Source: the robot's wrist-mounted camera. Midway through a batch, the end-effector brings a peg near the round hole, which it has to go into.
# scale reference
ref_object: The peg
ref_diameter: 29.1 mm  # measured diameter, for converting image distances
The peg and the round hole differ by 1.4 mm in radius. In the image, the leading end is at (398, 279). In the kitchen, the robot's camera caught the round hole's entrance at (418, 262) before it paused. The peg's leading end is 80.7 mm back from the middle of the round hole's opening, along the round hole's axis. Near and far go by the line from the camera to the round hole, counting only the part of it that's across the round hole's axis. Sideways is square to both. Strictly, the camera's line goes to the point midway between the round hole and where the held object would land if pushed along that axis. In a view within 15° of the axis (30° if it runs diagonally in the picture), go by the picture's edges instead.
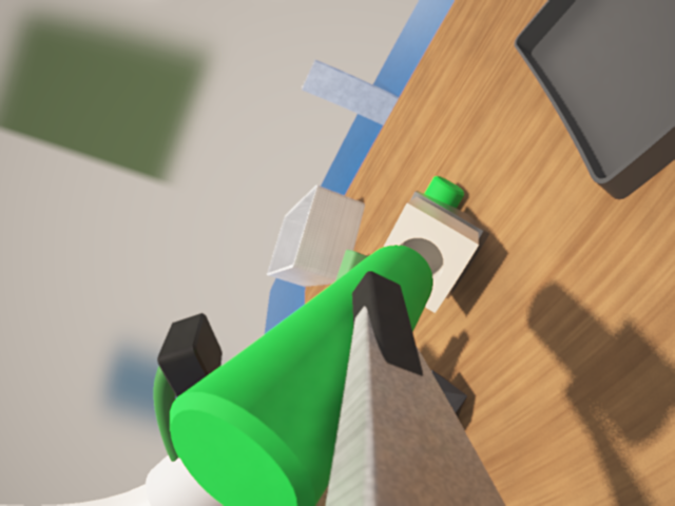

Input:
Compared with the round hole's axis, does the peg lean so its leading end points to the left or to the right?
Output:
right

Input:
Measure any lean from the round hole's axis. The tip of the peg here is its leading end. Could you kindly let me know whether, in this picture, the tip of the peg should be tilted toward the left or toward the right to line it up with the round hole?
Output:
The tip should be tilted toward the left.

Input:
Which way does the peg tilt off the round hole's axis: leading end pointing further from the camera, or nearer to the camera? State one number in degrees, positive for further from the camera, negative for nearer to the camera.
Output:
0

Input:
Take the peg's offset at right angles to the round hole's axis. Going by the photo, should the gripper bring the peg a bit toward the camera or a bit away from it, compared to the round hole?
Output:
A bit away from the camera, 16.4 mm.

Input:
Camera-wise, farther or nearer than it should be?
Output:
Nearer
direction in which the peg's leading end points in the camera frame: [0.39, -0.23, 0.89]
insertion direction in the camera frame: [0.36, -0.25, 0.90]
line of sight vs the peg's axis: 22°
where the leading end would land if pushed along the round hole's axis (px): (425, 237)
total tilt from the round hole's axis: 2°
